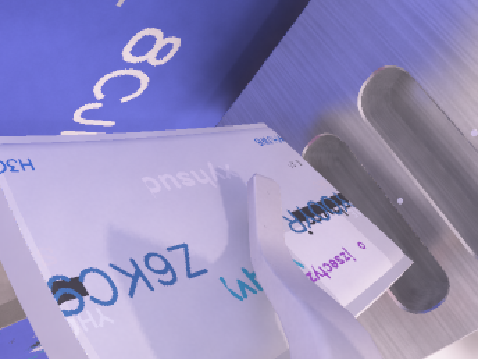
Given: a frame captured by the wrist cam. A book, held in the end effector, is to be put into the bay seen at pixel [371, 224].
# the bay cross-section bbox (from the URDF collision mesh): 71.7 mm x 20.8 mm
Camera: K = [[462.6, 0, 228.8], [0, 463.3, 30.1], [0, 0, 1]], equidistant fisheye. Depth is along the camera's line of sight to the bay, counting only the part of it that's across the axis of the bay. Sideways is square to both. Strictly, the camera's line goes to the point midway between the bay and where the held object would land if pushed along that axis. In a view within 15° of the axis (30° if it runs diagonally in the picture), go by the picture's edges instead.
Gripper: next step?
Tilt the book's tail end 4.7° further from the camera, pivoting on its leading end. Turn it 11.1° clockwise, as seen from its tail end. Shift the book 13.7 mm toward the bottom of the picture and 2.5 mm nearer to the camera. Then guide it straight in.

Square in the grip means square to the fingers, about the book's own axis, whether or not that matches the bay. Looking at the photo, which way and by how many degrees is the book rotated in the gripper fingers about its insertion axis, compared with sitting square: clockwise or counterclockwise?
counterclockwise, 11.1°
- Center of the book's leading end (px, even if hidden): [320, 204]
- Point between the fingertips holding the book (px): [234, 206]
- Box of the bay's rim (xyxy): [303, 135, 446, 311]
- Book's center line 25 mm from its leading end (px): [273, 223]
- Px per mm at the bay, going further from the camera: 2.5
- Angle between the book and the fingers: 54.2°
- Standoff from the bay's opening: 16.6 mm
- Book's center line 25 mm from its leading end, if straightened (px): [268, 227]
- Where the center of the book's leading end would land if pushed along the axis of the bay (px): [347, 192]
